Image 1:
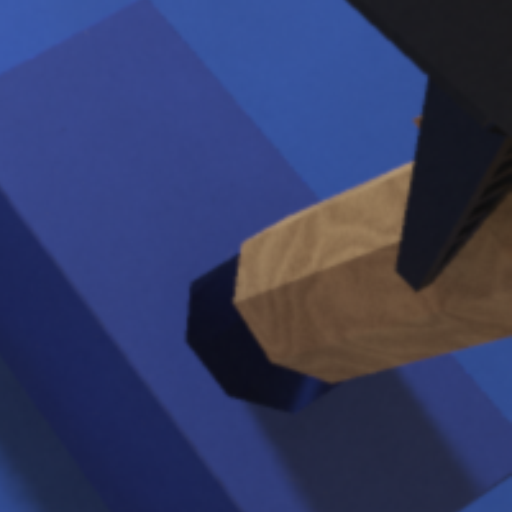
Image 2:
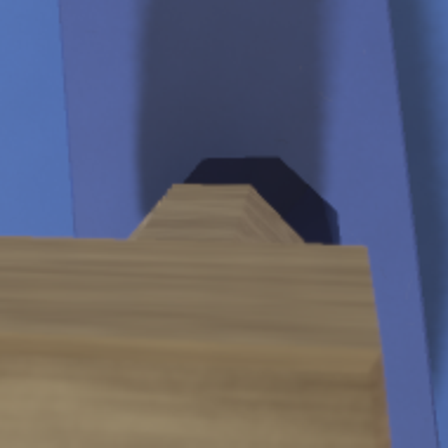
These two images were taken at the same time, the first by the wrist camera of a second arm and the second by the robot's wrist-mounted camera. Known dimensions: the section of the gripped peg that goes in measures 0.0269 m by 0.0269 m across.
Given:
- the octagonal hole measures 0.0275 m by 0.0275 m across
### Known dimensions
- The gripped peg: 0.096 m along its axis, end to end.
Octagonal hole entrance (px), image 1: x=265, y=331
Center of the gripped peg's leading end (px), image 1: x=309, y=298
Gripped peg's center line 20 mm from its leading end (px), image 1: x=383, y=272
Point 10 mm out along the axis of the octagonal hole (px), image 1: x=288, y=314
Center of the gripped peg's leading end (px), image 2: x=218, y=290
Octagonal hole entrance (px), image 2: x=249, y=254
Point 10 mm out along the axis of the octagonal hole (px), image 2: x=251, y=285
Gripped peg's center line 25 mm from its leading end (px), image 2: x=199, y=348
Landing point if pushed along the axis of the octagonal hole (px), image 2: x=217, y=257
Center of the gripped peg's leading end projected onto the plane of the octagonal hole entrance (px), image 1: x=284, y=317
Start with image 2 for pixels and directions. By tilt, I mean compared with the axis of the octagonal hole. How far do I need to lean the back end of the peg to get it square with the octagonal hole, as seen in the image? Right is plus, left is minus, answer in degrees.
5°
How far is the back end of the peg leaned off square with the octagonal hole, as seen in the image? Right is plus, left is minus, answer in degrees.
-5°
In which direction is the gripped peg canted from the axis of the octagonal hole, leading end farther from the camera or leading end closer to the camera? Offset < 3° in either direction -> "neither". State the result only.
Farther
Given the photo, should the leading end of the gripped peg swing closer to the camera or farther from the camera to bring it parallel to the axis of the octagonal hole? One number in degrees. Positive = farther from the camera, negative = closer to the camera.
-10
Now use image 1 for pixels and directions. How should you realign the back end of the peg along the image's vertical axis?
Tilt it up
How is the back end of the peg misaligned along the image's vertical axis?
Tilted down
